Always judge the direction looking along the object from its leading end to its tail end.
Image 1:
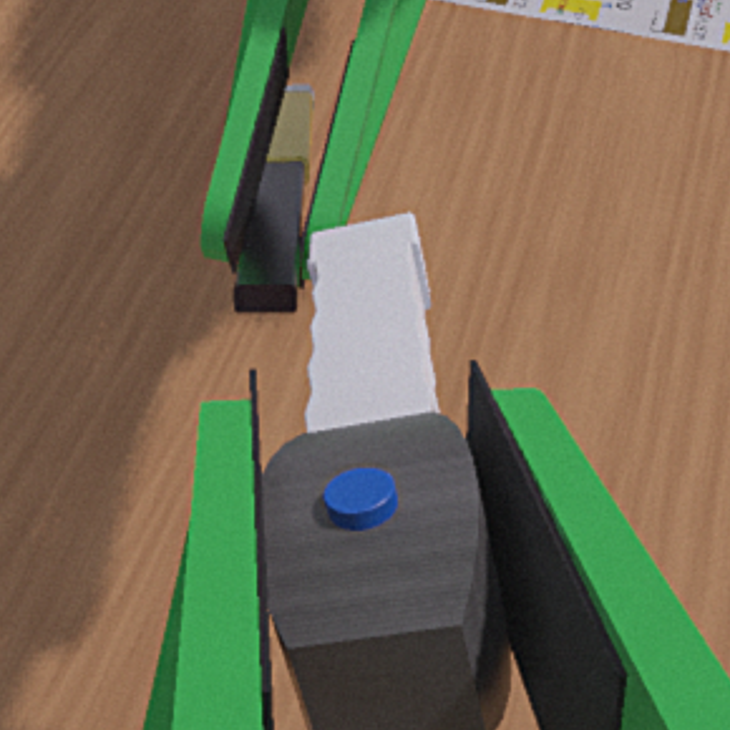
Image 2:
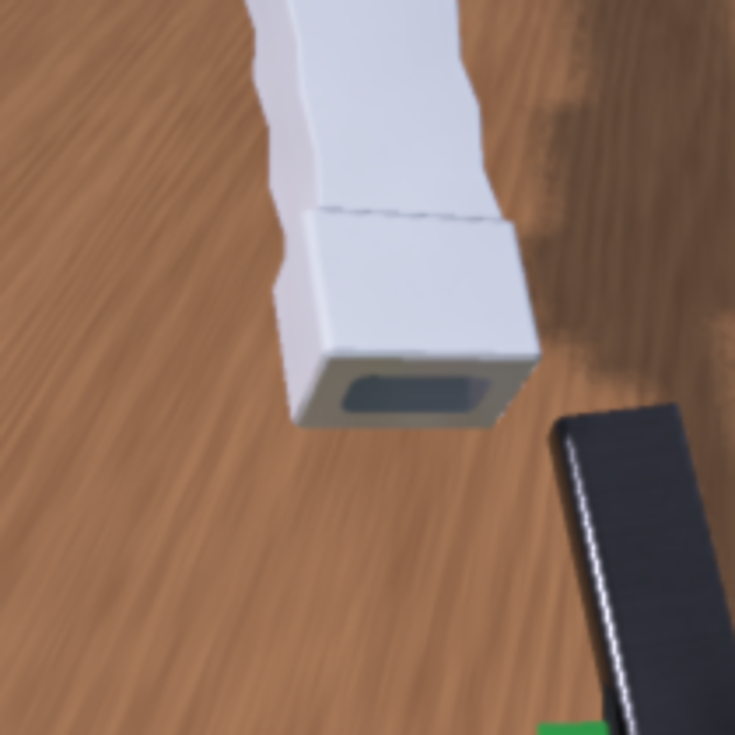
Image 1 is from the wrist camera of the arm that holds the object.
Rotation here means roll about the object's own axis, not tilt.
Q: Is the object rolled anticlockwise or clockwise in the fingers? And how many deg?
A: 13° clockwise
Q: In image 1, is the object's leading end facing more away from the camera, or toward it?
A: away
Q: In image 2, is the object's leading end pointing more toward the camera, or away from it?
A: toward
